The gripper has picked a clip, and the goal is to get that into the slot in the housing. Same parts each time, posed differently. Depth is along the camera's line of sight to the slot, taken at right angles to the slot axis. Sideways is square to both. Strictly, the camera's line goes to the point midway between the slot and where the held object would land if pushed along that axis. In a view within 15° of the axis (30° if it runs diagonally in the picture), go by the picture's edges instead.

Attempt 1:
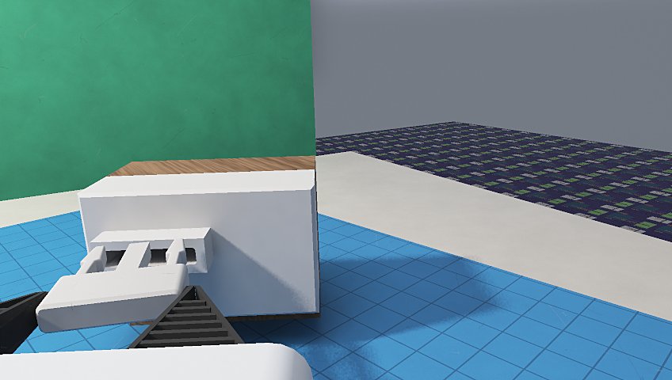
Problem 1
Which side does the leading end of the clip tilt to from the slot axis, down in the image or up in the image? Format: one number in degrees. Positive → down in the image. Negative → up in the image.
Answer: 1

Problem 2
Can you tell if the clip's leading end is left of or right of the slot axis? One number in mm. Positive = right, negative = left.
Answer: -0.8

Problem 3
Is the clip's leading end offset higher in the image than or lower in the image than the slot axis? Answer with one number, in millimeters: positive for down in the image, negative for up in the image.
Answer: -5.6

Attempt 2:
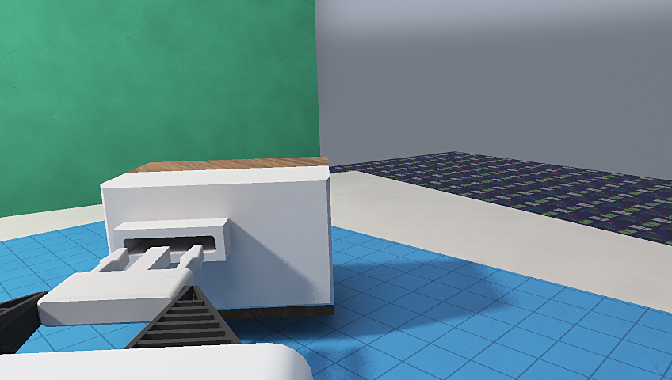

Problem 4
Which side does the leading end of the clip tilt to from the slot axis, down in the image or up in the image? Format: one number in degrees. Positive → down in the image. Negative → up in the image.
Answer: 0

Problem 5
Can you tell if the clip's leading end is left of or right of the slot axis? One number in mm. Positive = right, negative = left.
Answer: 0.0

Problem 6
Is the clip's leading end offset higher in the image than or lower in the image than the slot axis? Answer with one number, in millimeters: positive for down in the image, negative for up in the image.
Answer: 0.0

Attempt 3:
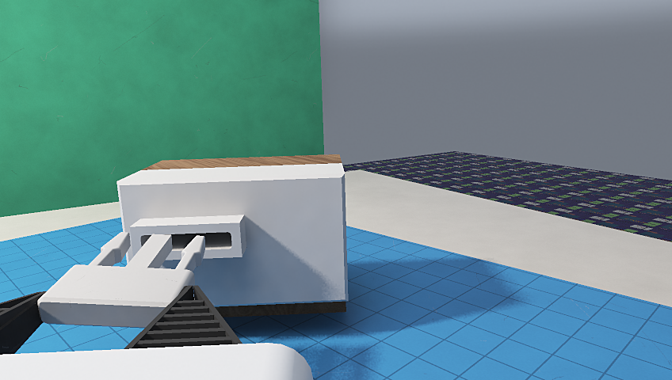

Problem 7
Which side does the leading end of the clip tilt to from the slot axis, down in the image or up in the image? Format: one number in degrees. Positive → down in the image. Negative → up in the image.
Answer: -8

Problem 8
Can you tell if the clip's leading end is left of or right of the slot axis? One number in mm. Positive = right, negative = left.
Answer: -5.5

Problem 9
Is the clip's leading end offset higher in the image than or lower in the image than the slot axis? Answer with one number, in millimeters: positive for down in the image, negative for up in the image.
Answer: -4.3

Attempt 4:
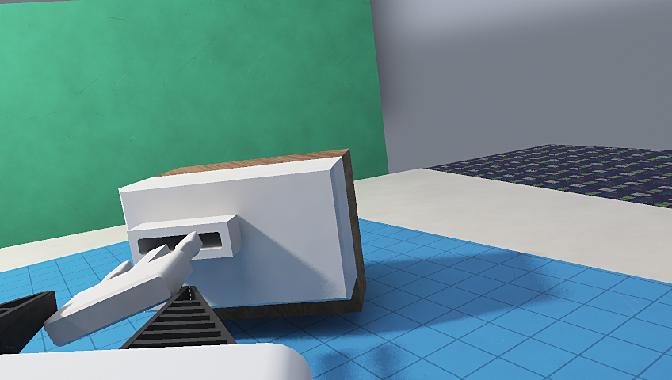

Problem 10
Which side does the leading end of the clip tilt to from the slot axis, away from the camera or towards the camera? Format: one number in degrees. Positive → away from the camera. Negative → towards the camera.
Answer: 8

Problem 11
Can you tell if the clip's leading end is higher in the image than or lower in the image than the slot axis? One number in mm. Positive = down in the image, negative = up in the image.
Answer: -0.4

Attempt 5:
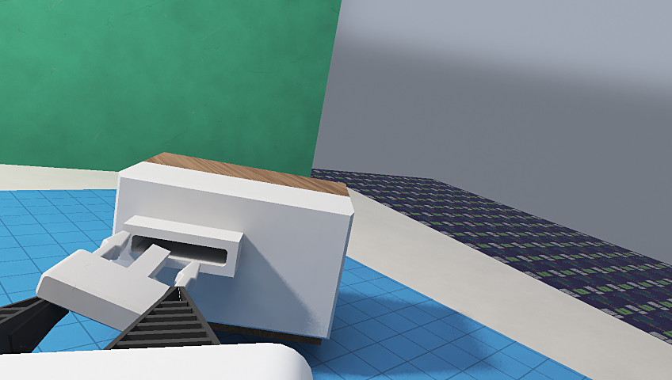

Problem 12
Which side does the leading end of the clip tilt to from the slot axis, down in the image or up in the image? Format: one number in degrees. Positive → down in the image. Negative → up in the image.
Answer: 0

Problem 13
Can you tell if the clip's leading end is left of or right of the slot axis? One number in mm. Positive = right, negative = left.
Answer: -7.2

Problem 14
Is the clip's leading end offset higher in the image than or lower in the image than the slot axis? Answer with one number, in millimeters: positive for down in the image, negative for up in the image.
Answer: 0.6

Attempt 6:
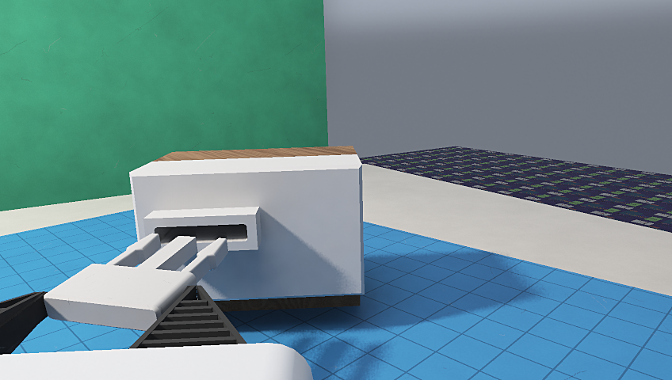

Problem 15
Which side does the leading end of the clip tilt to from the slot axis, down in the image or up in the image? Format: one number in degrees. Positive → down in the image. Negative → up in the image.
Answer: -6

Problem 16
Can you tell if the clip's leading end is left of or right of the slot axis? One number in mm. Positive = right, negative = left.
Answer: -2.3

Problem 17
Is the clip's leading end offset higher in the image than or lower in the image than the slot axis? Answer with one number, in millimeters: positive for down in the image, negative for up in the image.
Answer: 0.4

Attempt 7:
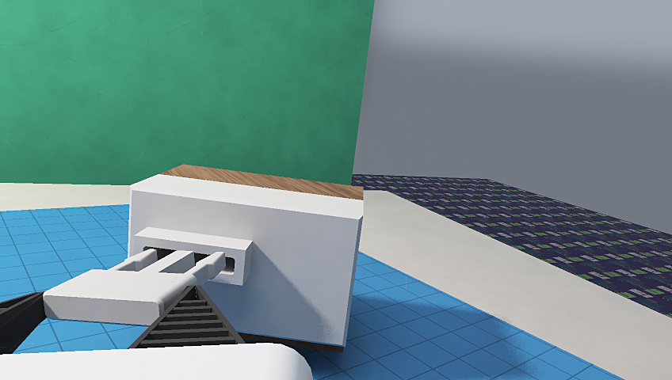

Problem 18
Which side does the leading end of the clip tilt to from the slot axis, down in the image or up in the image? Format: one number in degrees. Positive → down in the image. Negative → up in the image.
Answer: 1

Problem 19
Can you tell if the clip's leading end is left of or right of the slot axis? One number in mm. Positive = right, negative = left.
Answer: 0.8

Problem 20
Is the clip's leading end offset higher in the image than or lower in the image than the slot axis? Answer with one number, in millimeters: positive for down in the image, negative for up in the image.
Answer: -2.4
